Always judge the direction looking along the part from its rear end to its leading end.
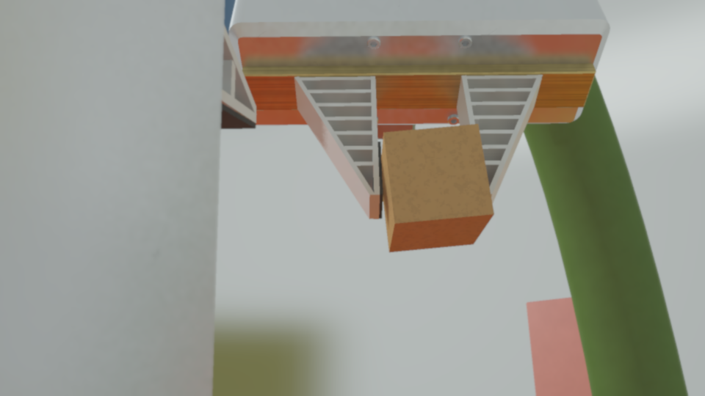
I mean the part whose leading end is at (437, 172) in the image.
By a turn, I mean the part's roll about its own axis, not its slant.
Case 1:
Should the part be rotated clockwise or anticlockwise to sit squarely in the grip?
anticlockwise

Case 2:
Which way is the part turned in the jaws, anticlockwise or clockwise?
clockwise
